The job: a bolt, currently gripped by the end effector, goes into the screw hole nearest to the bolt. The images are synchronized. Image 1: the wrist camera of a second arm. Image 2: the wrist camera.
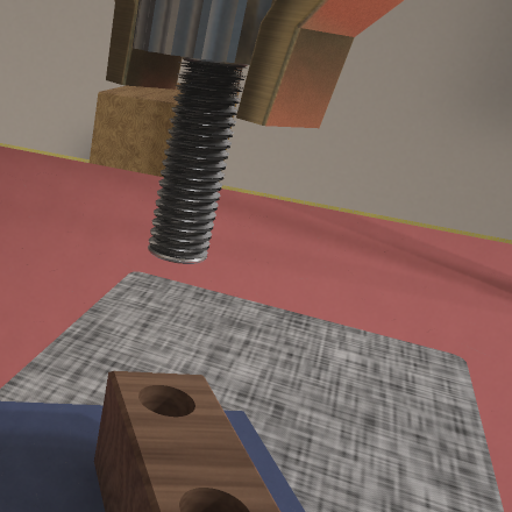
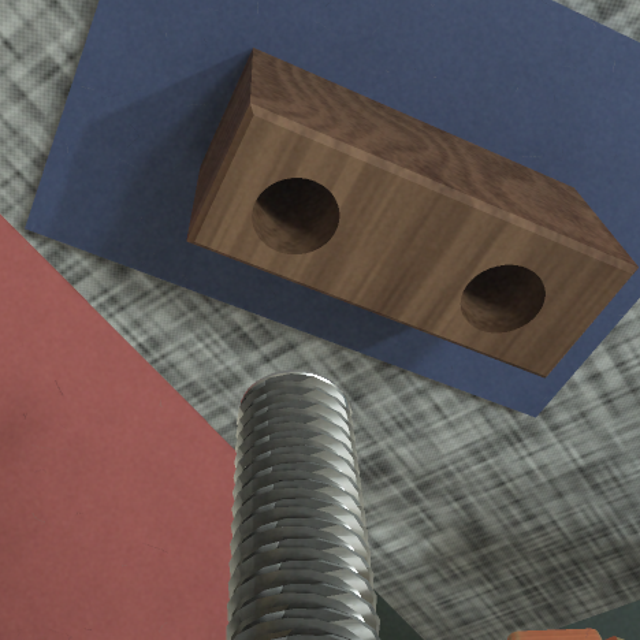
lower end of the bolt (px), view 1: (176, 253)
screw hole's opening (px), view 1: (166, 400)
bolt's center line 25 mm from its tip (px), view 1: (191, 178)
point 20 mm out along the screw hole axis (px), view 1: (176, 352)
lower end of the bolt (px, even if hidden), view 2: (294, 410)
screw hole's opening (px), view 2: (295, 217)
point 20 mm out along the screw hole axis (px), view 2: (298, 262)
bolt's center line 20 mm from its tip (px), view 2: (297, 503)
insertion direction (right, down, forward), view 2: [0.03, -0.50, 0.87]
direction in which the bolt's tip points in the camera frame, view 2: [0.04, -0.50, 0.87]
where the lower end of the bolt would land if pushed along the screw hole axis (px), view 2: (286, 243)
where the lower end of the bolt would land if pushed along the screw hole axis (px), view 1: (147, 401)
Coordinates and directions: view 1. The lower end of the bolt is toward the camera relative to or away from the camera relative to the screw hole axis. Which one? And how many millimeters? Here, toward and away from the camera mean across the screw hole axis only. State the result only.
3.5 mm toward
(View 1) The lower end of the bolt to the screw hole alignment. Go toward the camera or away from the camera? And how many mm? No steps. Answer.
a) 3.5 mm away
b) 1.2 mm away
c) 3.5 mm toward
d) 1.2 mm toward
a
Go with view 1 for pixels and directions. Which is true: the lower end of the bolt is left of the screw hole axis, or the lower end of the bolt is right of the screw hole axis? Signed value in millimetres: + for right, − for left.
-6.7
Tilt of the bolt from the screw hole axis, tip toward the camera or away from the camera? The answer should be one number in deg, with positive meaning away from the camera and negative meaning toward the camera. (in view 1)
0
